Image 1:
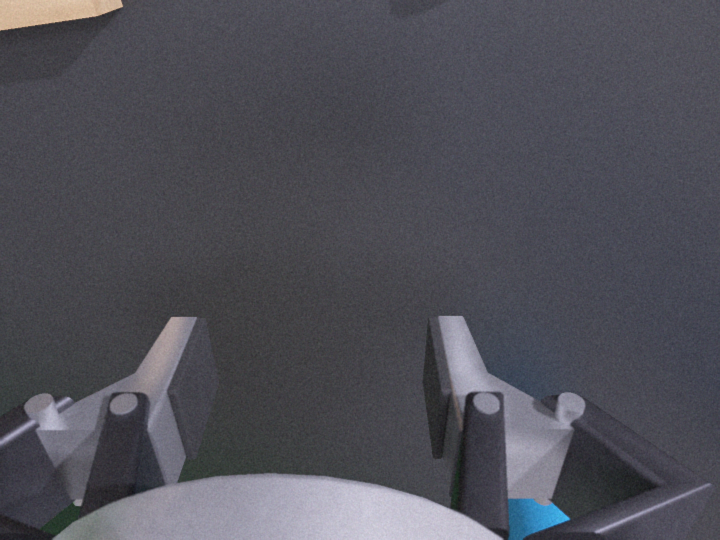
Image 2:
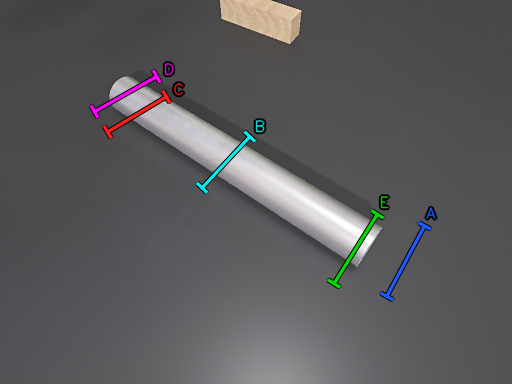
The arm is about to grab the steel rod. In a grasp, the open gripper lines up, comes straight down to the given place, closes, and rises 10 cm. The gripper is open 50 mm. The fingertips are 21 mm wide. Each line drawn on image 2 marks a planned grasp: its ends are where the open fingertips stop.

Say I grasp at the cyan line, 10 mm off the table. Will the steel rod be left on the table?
No.

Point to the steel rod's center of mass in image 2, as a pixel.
(229, 159)
